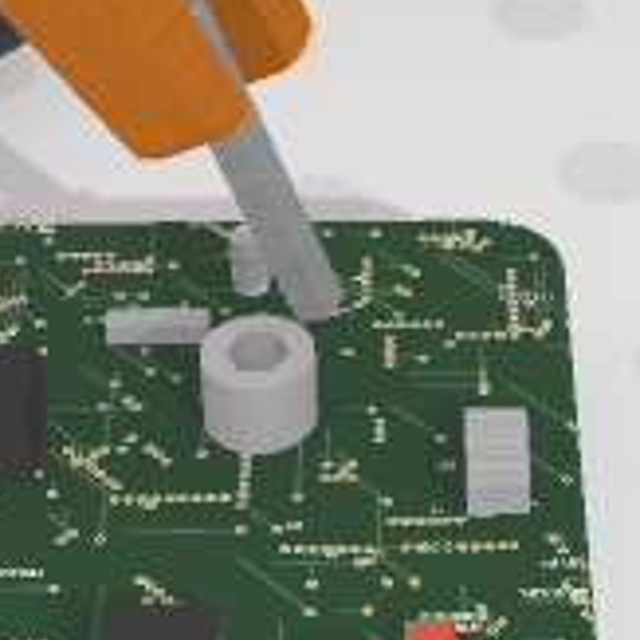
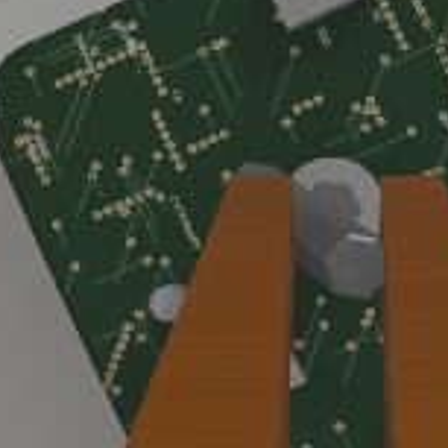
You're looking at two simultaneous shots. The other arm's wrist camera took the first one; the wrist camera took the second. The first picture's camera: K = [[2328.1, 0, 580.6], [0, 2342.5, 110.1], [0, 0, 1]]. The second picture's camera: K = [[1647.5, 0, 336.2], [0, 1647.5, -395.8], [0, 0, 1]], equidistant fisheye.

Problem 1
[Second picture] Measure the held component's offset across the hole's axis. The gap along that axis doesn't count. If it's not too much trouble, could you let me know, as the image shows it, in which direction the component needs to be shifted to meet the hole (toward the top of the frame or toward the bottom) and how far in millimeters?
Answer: Toward the bottom of the frame, 2.3 mm
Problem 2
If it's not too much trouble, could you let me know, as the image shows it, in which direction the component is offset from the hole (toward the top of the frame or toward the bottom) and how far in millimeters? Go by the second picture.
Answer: Toward the top of the frame, 2.3 mm
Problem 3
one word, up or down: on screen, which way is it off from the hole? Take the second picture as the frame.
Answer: up
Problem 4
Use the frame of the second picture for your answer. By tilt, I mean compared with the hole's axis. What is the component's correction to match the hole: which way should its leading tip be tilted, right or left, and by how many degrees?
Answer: Right, 16 degrees
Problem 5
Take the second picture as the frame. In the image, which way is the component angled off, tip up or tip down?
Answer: Tip up
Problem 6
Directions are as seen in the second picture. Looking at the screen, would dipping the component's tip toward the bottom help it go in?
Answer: Yes
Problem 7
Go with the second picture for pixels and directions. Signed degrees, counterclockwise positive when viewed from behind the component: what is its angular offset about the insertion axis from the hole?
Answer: -6
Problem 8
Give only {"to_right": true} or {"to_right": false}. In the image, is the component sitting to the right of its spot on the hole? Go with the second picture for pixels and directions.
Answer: {"to_right": false}
